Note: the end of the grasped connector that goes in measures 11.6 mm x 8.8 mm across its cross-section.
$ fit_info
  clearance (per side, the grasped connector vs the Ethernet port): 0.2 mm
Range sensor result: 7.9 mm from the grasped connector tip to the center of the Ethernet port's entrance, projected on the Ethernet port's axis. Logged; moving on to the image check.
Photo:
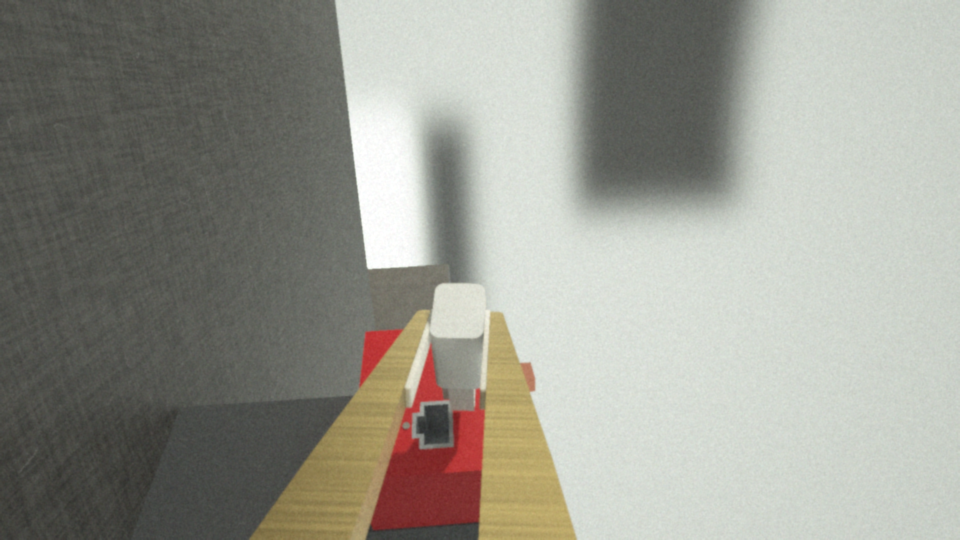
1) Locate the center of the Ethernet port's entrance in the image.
(436, 423)

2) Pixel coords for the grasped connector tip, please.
(463, 392)

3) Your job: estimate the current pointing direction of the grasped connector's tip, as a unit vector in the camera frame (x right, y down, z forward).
[0.01, 0.71, 0.71]

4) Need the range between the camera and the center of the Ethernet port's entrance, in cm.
15.4 cm

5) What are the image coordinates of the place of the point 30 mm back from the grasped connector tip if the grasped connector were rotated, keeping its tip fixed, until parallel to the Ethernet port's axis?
(459, 326)

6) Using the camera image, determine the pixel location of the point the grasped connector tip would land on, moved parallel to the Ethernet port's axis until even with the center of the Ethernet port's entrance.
(464, 406)

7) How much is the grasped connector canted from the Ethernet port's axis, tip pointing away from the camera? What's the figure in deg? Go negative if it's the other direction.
-1

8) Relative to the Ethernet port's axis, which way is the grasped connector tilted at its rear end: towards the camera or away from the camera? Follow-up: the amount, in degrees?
away, 1°

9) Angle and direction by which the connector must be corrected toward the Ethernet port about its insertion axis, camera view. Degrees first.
6° counterclockwise

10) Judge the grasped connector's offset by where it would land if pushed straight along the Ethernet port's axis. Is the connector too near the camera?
No

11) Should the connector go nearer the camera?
Yes
